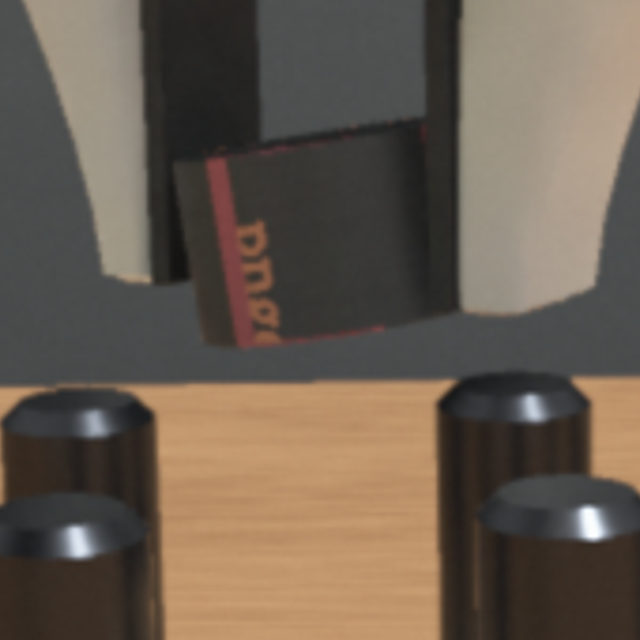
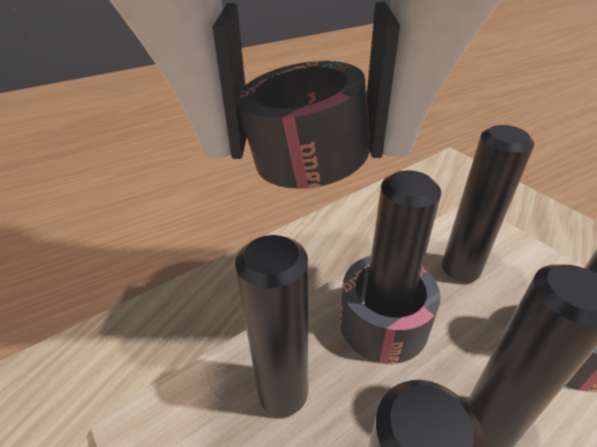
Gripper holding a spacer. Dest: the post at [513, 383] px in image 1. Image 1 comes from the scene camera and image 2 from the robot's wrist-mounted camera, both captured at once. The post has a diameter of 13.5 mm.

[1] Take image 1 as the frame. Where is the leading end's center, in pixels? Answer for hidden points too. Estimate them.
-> (349, 319)
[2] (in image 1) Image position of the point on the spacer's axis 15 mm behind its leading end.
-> (322, 158)
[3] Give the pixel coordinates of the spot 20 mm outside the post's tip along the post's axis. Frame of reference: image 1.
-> (509, 152)
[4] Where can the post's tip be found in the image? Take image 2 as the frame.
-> (412, 182)
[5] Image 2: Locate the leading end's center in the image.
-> (312, 154)
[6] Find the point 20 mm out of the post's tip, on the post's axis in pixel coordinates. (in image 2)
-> (429, 97)
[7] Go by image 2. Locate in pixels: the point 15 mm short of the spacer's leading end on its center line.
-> (301, 94)
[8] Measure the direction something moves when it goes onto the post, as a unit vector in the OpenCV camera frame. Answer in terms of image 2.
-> [0.01, 0.76, 0.65]
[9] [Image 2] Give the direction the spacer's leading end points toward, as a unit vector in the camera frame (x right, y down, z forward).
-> [0.17, 0.75, 0.64]
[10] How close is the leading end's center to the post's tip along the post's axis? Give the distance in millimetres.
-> 2.3 mm
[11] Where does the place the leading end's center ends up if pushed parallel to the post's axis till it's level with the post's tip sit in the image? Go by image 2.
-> (312, 162)
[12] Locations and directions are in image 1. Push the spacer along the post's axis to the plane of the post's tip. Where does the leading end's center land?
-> (349, 343)
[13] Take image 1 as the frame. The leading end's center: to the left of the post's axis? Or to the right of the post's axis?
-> Left
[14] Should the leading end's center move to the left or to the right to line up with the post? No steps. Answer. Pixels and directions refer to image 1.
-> Right
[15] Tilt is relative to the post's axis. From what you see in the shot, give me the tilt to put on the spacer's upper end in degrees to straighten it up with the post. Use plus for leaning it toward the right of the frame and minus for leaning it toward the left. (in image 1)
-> 8°
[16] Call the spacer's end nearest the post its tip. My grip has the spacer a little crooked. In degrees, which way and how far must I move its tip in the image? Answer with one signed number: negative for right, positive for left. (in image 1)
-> 8°
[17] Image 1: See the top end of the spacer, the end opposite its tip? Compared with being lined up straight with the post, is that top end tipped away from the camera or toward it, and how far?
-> Away from the camera, 5 degrees.
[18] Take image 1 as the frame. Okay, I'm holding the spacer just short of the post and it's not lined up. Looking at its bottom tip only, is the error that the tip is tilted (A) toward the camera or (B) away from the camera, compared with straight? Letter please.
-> A
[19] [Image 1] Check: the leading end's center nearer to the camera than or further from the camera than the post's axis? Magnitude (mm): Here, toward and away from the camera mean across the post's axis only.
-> Further, 18.9 mm
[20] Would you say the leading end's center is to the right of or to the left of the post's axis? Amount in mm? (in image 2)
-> Left, 23.3 mm
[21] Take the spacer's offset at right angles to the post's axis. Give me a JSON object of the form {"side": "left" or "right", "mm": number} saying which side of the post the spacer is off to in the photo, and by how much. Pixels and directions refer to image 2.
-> {"side": "left", "mm": 23.3}
